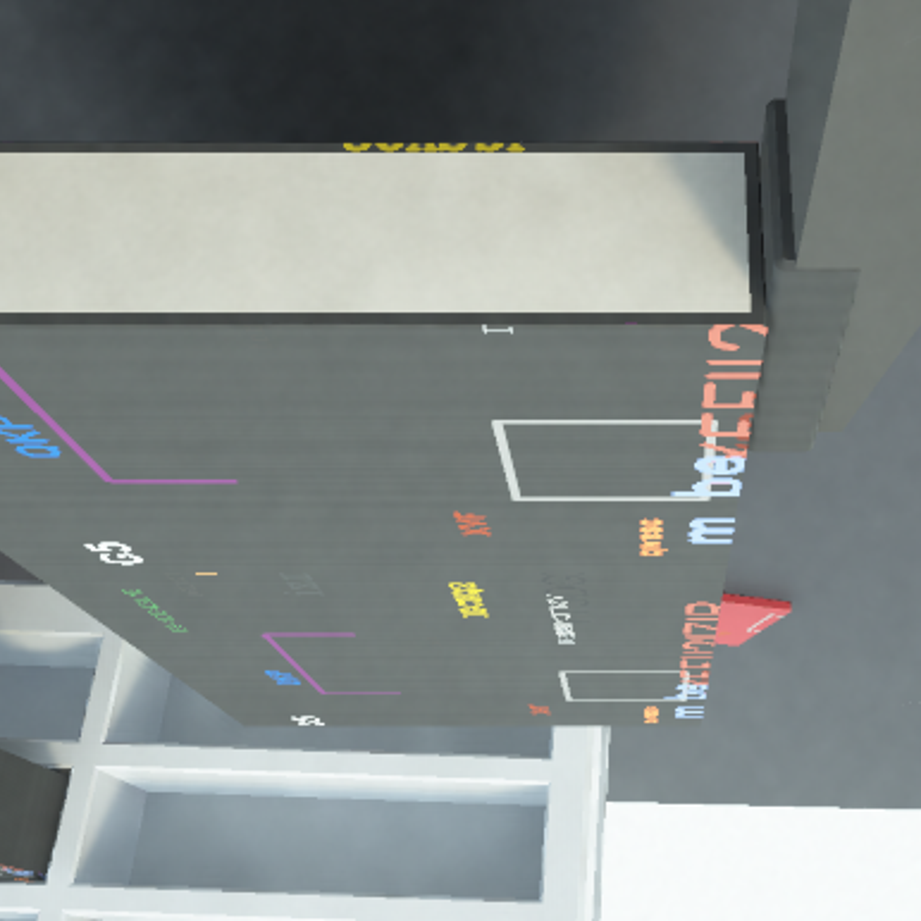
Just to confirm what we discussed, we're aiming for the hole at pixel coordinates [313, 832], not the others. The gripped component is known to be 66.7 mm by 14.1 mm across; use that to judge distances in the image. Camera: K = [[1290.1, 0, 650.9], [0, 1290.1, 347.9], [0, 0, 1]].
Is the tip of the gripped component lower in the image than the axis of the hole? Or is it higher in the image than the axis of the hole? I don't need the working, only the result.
Higher
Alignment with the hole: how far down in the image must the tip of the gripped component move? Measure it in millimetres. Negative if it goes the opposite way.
20.4
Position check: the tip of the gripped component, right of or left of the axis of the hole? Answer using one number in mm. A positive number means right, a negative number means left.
24.2
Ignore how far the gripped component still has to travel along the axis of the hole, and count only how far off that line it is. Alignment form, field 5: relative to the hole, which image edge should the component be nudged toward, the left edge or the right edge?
Left edge
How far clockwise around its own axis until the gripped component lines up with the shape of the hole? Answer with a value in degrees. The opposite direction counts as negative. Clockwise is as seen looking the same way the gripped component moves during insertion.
2
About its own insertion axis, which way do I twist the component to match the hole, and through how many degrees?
Clockwise, through 2 degrees.
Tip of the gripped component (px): (475, 677)
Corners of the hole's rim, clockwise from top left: (97, 768), (547, 784), (539, 899), (72, 882)
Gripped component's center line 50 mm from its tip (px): (422, 575)
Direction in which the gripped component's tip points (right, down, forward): [0.00, 0.46, 0.89]
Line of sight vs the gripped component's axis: 15°
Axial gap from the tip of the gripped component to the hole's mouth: 11.2 mm
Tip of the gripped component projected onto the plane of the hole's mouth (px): (484, 694)
